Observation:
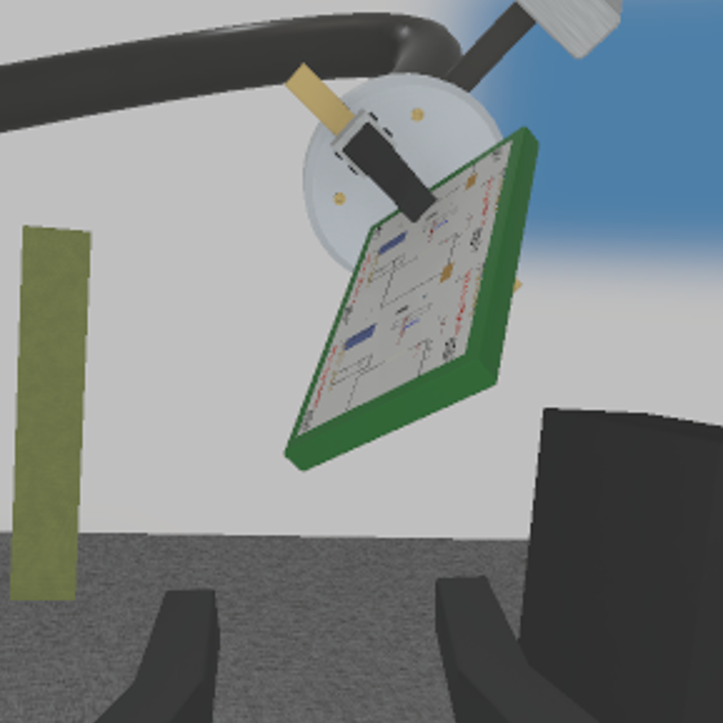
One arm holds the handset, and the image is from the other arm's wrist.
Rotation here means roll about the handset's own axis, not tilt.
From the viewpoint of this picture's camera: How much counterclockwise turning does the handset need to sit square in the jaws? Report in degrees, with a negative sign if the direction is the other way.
6.4
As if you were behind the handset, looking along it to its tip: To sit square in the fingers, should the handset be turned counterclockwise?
No
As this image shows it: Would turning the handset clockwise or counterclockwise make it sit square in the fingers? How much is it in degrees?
Counterclockwise, 6.4 deg
